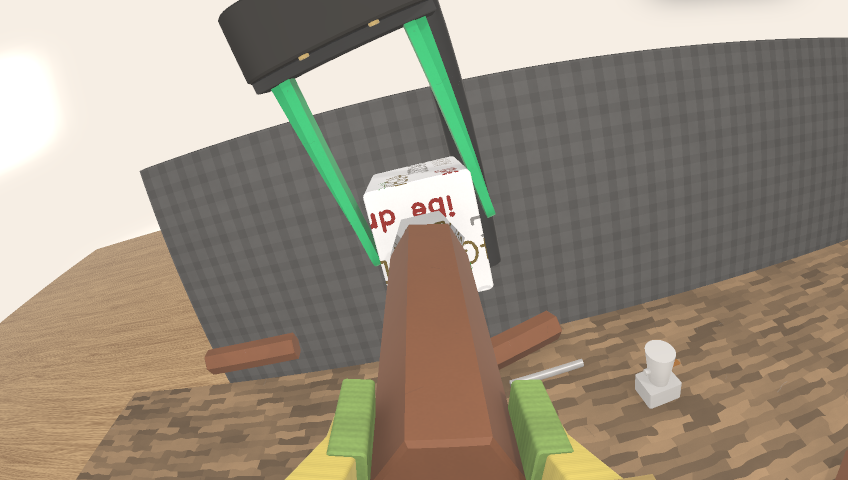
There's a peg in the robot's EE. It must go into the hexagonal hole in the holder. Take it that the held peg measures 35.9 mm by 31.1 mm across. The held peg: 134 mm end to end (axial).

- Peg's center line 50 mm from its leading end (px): (433, 307)
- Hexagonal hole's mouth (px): (427, 246)
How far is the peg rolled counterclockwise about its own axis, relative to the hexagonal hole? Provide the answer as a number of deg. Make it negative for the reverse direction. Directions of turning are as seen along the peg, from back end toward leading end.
-11.7
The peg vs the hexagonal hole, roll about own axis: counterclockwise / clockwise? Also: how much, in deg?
Clockwise, 11.7 deg
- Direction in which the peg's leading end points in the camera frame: [-0.02, -0.36, 0.93]
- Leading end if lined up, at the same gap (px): (428, 254)
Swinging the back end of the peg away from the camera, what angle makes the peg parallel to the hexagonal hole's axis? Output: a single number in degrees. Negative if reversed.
-5.2
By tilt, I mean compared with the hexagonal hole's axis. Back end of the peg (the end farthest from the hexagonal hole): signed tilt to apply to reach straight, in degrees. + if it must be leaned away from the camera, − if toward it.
-5.2°
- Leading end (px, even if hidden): (429, 254)
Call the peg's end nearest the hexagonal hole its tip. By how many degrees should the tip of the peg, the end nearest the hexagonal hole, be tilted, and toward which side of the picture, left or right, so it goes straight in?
2.0° to the left
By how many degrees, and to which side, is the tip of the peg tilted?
2.0° to the right
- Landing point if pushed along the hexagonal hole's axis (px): (427, 247)
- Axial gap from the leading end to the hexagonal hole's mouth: 12.9 mm
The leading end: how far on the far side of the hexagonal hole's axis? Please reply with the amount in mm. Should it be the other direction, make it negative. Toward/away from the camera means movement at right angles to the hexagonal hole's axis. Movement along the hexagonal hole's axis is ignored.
0.2
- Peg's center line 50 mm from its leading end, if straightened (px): (436, 295)
